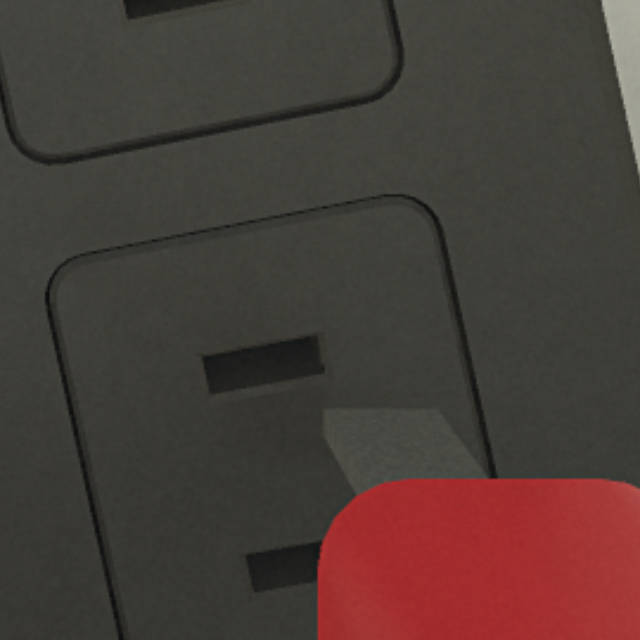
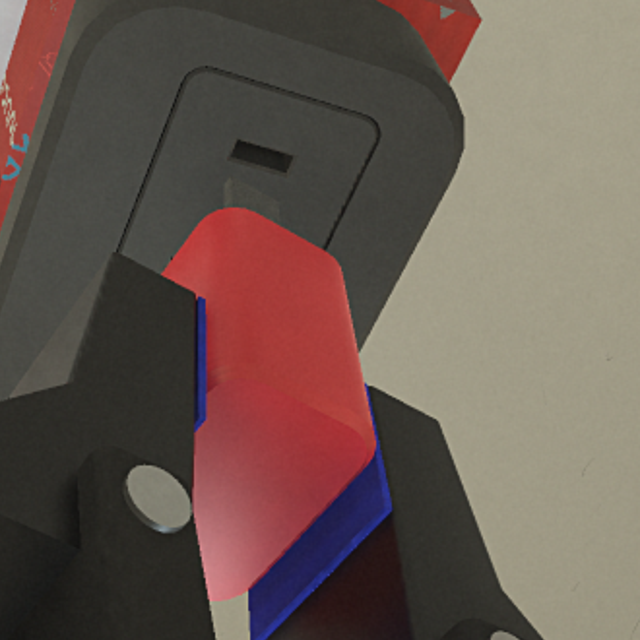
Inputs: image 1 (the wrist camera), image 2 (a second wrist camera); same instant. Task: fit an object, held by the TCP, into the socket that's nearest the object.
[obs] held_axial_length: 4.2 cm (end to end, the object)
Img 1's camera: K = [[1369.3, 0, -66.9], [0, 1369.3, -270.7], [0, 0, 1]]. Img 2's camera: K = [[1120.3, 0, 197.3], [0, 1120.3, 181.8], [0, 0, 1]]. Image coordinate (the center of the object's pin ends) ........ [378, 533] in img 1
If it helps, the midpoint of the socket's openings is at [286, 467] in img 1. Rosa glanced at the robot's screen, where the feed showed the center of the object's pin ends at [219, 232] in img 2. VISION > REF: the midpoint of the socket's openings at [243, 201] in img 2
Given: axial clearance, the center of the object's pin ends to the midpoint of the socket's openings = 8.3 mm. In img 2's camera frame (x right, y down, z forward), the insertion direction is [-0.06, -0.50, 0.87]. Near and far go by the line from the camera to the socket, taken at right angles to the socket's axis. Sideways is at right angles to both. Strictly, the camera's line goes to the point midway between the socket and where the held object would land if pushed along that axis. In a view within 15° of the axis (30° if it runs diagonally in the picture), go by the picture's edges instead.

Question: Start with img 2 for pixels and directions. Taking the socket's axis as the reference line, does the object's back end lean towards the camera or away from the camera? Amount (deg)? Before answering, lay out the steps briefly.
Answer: Tip at [219, 232]
30 mm back along its center line: [225, 404]
If it were straight, that would be at [244, 408]
The difference has a component of 5.7 px towards the camera
At about 8.4 px/mm, that's 5.7 / 8.4 = 0.7 mm
Its back end leans asin(0.7 / 30) = 1° that way, so its tip points away from the camera
Answer: towards, 1°
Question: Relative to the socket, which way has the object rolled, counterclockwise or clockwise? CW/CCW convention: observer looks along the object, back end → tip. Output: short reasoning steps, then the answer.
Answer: Across its tip, its midline runs from [196, 219] to [242, 245]
Matched to the socket, that would run from [194, 224] to [245, 240]
So it's rolled about 12° clockwise
Answer: clockwise
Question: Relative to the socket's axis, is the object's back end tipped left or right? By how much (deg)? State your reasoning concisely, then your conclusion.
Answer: Tip at [219, 232]
30 mm back along its center line: [225, 404]
If it were straight, that would be at [244, 408]
The difference has a component of 18.3 px left
At about 10.96 px/mm, that's 18.3 / 10.96 = 1.7 mm
Its back end leans asin(1.7 / 30) = 3° that way, so its tip points right
Answer: left, 3°
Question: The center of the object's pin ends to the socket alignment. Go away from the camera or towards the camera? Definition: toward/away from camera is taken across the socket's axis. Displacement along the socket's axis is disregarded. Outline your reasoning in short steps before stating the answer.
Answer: Img 2: tip at [219, 232], socket at [243, 201]
Img 1: tip at [378, 533], socket at [286, 467]
Let g be the gap along the axis, d the offset away from img 2's camera, and s the offset to the right in img 2
s ≈ -3.3 mm
In img 2 it looks 3.0 mm out along the axis: 0.52 g + 0.85 d + 0.02 s = 3.0
In img 1 it looks 4.3 mm out along the axis: 0.51 g - 0.8 d + 0.31 s = 4.3
Solving: g = 8.2 mm, d = -1.4 mm
Answer: away
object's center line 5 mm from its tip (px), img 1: [409, 589]
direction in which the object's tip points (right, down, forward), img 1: [0.00, 0.00, 1.00]
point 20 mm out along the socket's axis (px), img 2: [260, 298]
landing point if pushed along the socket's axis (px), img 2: [214, 196]
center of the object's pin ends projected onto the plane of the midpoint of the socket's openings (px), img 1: [342, 452]
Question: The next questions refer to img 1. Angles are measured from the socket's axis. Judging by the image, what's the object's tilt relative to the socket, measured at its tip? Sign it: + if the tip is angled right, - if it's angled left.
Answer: -3°
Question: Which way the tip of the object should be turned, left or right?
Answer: It should be turned to the right.
